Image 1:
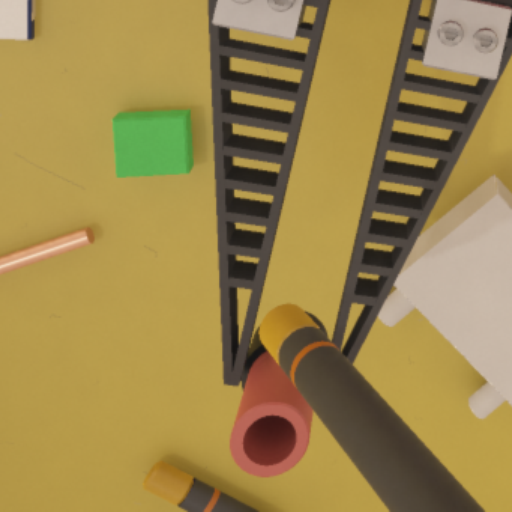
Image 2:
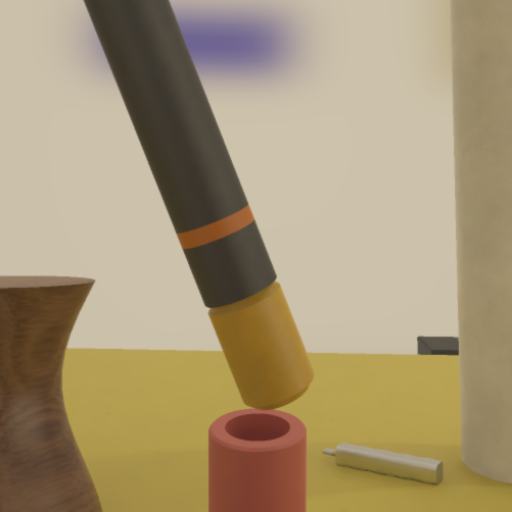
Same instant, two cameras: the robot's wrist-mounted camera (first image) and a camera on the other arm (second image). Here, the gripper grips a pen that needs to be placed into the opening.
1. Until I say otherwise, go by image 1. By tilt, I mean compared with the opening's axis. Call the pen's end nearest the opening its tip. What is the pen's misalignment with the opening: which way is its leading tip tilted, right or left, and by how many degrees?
Left, 21.3 degrees
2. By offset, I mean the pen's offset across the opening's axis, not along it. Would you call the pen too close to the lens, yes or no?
Yes
